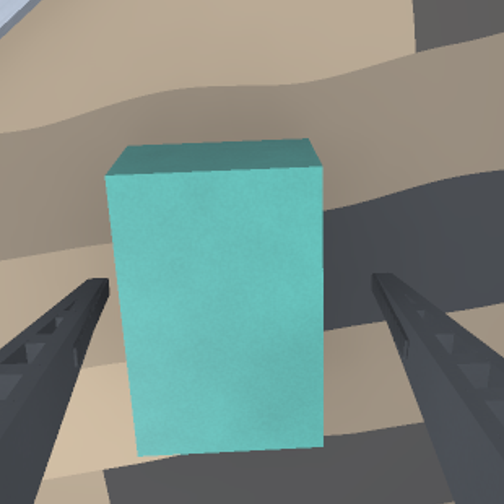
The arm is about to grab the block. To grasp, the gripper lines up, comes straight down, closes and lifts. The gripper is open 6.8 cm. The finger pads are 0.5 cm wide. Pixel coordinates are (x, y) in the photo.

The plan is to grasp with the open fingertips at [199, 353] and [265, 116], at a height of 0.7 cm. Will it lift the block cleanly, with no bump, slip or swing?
No
